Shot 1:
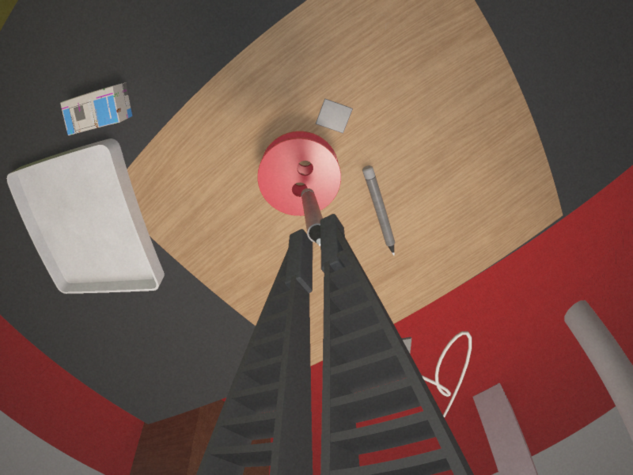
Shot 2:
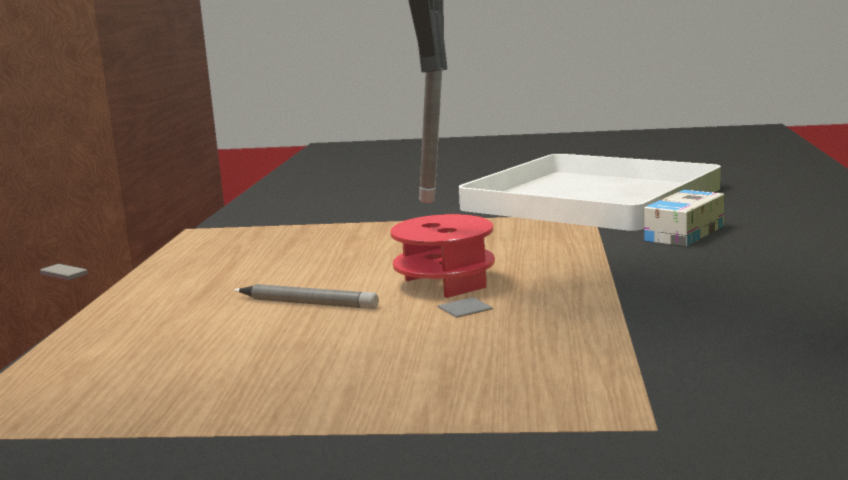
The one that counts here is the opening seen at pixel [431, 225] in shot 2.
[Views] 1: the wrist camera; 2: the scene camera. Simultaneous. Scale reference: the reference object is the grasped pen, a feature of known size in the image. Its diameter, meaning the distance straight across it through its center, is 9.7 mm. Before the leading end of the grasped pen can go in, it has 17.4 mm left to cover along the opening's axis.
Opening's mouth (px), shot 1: (299, 189)
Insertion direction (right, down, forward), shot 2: [0.06, 0.96, 0.27]
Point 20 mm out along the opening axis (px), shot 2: (429, 193)
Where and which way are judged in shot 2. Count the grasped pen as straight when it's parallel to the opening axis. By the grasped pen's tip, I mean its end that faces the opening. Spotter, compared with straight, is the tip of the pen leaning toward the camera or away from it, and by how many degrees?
Away from the camera, 10.1°
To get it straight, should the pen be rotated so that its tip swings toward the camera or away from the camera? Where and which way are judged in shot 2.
Toward the camera
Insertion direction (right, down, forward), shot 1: [-0.03, -0.53, 0.85]
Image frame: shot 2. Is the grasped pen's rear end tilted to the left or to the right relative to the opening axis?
Right
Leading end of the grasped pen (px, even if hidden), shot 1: (307, 194)
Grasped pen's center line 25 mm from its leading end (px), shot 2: (429, 162)
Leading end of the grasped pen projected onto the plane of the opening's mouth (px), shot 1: (307, 185)
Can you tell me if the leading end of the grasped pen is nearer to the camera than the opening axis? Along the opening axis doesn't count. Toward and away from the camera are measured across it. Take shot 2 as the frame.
Yes
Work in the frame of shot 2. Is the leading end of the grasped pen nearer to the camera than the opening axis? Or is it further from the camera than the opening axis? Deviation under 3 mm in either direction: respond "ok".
Nearer
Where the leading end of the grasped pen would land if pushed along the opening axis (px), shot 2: (428, 228)
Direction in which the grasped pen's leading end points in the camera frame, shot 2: [-0.05, 0.90, 0.43]
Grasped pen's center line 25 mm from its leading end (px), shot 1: (309, 203)
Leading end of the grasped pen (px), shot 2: (426, 200)
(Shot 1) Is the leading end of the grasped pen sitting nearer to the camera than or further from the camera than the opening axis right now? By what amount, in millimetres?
Nearer, 4 mm
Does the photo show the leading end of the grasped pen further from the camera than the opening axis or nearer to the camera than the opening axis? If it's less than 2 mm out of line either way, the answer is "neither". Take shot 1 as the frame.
Nearer
